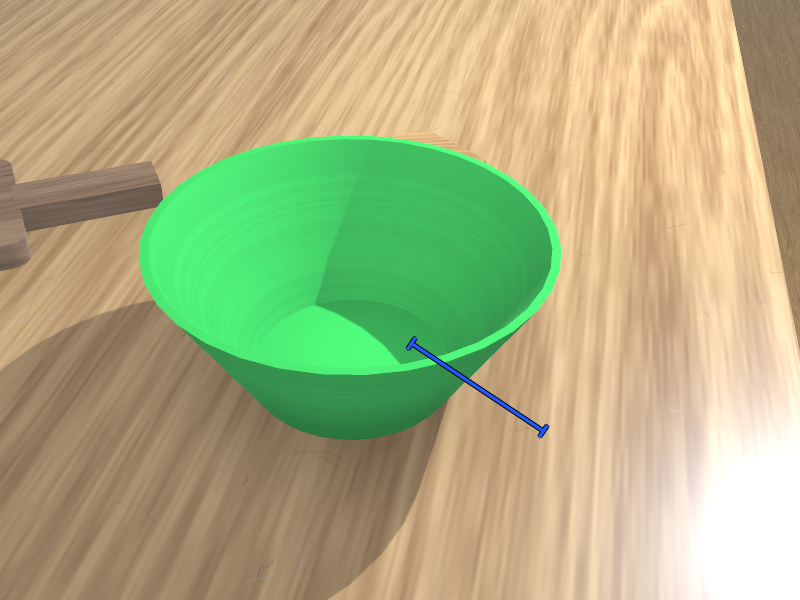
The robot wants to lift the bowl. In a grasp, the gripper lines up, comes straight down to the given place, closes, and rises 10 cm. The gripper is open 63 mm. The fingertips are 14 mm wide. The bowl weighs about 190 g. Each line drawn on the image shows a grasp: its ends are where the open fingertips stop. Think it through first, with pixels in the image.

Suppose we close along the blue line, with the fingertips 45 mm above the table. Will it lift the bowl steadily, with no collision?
Open fingertips: (411, 343) and (543, 431)
Way in: clear.
The fingers overlap it by 23 mm from their tips.
Width at the pads: 19 mm
Once gripped, the pads press on it about 20° from head-on.
Weight: about 190 g
Center of mass: (352, 310), 74 mm horizontally from the middle of where it's gripped
That's more twist than the pads can resist.
Answer: No
